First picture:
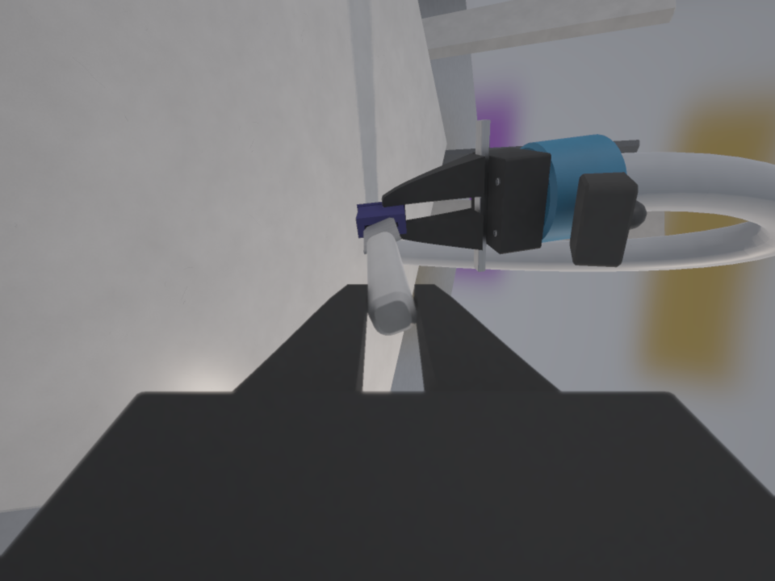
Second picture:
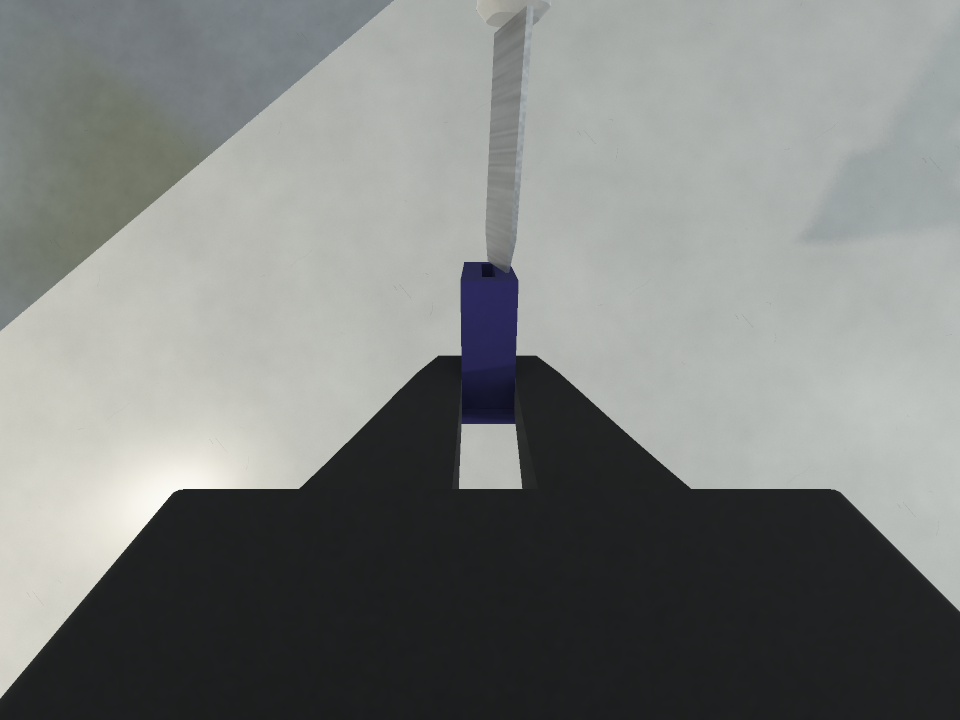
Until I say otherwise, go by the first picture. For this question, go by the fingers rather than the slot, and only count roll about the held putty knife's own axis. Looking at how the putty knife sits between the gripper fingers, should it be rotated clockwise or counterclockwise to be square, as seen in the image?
Clockwise
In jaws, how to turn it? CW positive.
+22°
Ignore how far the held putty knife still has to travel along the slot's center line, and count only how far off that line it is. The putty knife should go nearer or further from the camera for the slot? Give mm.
Further, 2.3 mm.
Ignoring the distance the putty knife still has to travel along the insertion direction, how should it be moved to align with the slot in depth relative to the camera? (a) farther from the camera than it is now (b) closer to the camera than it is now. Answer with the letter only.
a
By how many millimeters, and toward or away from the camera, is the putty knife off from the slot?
2.3 mm toward the camera.
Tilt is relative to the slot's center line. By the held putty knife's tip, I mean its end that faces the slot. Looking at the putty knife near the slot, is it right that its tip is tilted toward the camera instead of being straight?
No
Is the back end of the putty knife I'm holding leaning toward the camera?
Yes.
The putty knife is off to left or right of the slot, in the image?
Left
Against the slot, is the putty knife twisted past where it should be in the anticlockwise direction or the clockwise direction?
anticlockwise
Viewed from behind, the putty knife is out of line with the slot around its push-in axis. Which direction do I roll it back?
Clockwise
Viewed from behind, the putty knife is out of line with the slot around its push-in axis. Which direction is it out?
Counterclockwise
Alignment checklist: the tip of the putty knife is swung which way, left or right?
left
